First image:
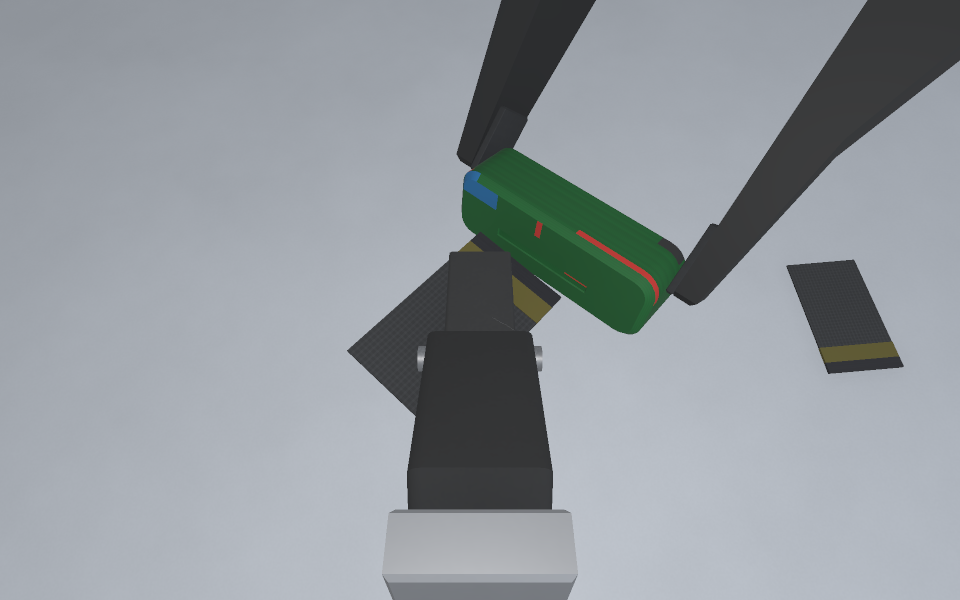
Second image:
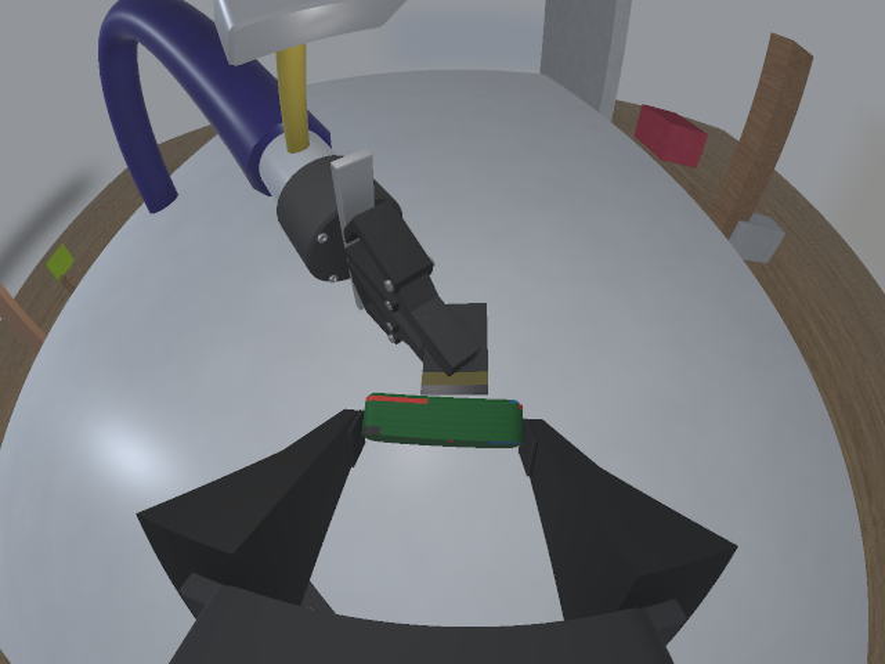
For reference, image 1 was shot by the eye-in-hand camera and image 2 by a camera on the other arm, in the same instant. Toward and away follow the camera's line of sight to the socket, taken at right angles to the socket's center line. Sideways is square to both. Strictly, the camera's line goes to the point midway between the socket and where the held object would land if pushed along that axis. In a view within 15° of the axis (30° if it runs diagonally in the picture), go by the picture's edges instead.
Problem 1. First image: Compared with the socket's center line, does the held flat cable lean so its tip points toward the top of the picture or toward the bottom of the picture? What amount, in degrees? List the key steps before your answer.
Tip at [519, 264]
30 mm back along its center line: [439, 341]
If it were straight, that would be at [439, 332]
The difference has a component of 7.0 px toward the bottom of the picture
At about 4.25 px/mm, that's 7.0 / 4.25 = 1.6 mm
Its back end leans asin(1.6 / 30) = 3° that way, so its tip points toward the top of the picture
So: 3° up
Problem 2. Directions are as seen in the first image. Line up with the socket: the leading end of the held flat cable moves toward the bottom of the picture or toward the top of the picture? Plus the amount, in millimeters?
2.5 mm down
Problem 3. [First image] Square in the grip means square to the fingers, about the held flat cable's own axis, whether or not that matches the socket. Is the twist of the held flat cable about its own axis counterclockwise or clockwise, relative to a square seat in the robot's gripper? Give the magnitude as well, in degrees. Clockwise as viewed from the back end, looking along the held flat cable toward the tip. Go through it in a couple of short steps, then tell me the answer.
Across its tip, its midline runs from [480, 232] to [560, 298]
Square in the fingers, that would run from [480, 240] to [562, 290]
So it's rolled about 14° clockwise
So: 14° clockwise
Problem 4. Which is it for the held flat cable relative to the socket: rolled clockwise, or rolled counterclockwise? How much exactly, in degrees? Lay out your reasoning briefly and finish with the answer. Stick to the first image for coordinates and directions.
Across its tip, its midline runs from [480, 232] to [560, 298]
Matched to the socket, that would run from [480, 237] to [562, 294]
So it's rolled about 8° clockwise
So: 8° clockwise
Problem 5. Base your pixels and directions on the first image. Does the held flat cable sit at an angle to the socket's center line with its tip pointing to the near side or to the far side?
near side
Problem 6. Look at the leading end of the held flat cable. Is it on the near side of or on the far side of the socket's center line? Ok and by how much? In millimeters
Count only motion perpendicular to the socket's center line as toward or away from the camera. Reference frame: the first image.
2.0 mm to the far side
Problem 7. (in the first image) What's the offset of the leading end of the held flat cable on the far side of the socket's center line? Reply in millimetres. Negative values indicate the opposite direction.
2.0
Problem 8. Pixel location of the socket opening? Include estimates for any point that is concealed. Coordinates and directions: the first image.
[540, 259]
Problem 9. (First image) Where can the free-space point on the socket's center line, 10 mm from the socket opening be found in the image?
[516, 280]
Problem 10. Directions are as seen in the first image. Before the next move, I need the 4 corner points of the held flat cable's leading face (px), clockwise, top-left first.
[480, 231], [561, 296], [560, 299], [480, 234]
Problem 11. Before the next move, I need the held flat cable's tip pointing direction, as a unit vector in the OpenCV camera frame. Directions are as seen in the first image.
[0.67, -0.64, 0.39]
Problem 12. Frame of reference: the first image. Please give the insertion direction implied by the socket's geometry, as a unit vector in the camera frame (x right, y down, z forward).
[0.66, -0.56, 0.51]
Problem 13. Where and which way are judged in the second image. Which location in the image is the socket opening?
[445, 404]
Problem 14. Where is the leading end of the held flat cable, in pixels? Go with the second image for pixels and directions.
[454, 394]
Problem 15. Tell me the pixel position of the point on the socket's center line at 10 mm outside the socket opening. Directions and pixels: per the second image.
[447, 380]
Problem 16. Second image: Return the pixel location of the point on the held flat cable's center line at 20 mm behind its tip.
[455, 352]
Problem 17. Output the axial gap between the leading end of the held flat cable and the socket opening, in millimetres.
4.5
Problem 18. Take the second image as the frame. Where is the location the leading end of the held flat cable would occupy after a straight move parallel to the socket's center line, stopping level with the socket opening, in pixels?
[453, 405]
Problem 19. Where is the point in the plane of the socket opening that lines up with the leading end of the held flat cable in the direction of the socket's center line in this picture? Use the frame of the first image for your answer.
[530, 255]
